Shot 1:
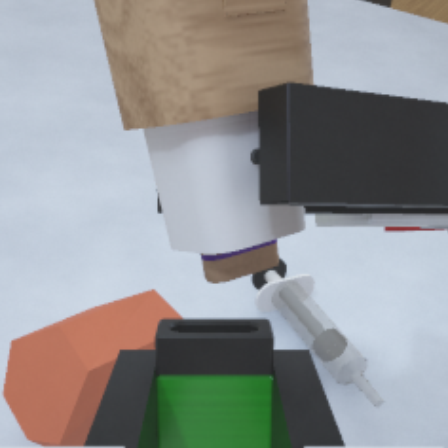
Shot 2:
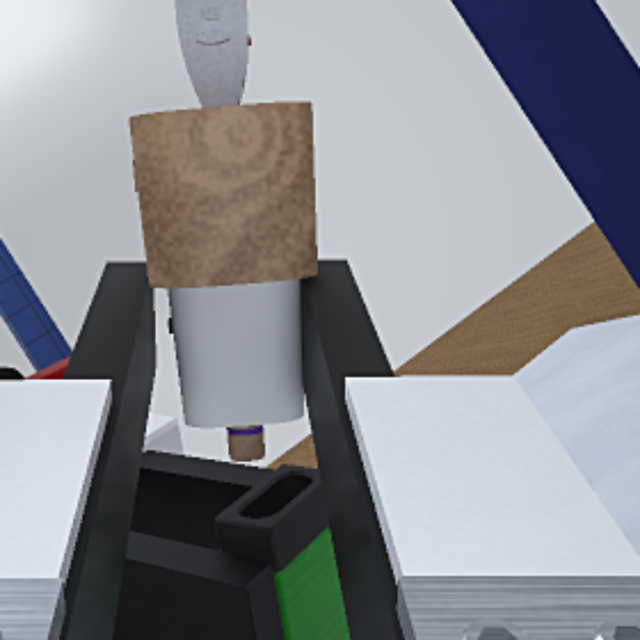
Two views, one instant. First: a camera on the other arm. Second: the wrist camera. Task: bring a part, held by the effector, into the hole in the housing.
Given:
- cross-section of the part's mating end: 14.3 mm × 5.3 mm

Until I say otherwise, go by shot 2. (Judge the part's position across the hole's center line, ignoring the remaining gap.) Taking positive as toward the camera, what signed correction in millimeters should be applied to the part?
-3.6 mm
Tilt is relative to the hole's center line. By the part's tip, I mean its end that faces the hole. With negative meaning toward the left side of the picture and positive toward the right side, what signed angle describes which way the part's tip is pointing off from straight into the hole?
-6°
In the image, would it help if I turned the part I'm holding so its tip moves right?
Yes
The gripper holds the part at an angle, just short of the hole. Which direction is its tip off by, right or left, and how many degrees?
Left, 6 degrees
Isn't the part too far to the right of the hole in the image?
No
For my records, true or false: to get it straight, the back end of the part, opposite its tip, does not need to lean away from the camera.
True
